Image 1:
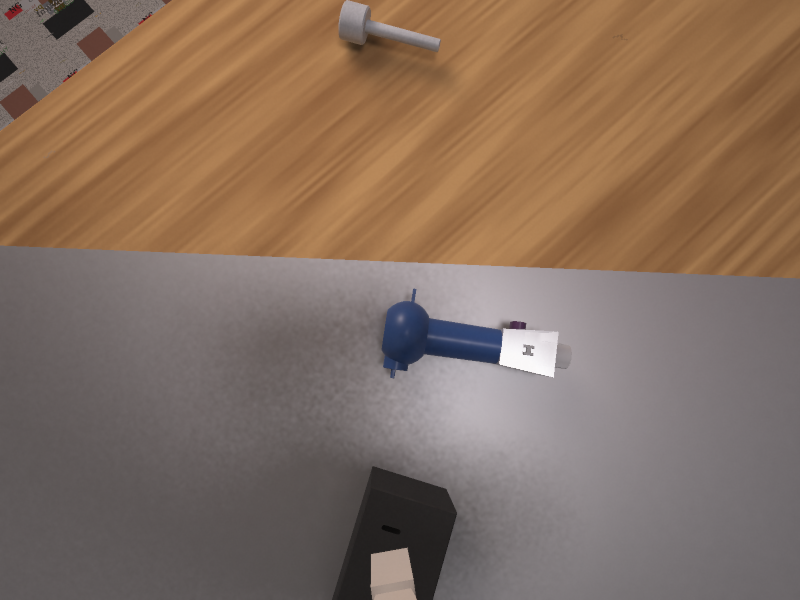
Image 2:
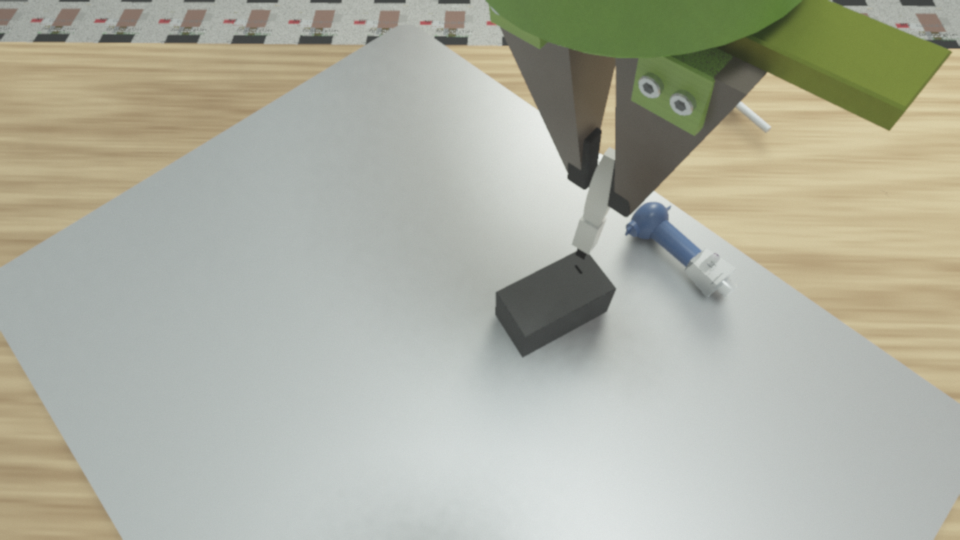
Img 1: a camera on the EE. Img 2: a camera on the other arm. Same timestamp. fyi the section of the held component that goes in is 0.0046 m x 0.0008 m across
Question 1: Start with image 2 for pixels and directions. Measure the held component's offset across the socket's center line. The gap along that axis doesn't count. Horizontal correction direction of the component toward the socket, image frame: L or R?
R
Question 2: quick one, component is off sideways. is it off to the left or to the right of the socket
to the left
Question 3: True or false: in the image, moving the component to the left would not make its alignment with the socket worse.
False
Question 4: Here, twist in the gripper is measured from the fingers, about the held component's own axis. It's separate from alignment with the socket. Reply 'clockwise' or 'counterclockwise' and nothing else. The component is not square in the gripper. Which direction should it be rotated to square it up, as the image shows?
clockwise
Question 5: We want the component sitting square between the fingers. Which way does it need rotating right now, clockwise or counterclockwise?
It needs rotating clockwise, by 9°.
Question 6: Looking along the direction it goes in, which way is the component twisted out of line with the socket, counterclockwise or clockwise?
It's twisted 26° counterclockwise out of line.
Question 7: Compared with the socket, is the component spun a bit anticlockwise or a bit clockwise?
anticlockwise
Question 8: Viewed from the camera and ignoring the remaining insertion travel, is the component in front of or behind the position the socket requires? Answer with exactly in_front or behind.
in_front
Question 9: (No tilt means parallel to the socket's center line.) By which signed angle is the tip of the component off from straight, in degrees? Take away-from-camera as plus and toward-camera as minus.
-2°
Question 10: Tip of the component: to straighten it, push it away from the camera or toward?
Away
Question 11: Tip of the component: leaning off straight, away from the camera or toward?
Toward
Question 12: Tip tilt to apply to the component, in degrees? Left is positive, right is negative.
-2°
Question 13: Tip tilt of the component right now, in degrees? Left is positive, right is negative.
+2°
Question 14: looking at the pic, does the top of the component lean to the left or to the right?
right
